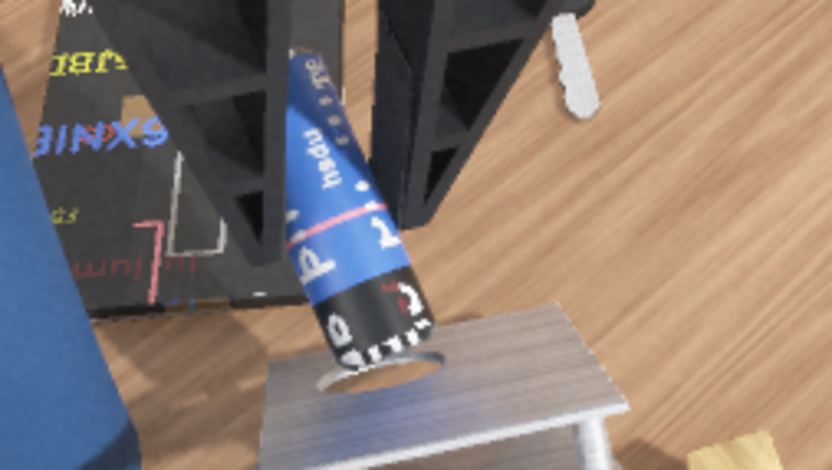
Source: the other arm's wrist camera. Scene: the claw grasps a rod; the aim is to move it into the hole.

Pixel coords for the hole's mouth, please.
(381, 371)
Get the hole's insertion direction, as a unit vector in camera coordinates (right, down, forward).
[0.17, 0.97, 0.19]
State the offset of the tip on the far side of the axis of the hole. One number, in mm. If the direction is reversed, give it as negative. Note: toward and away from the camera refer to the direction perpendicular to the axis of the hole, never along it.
-0.6
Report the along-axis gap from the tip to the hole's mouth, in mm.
2.5 mm
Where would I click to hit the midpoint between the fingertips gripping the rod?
(328, 213)
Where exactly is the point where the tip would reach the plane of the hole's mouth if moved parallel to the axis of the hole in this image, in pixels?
(394, 369)
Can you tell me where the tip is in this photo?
(391, 355)
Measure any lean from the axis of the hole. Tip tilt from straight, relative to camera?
16.5° toward the camera.
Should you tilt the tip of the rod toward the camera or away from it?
away
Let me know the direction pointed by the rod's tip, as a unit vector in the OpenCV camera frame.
[0.40, 0.91, -0.07]
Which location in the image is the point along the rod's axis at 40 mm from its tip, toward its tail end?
(297, 137)
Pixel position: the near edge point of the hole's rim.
(384, 386)
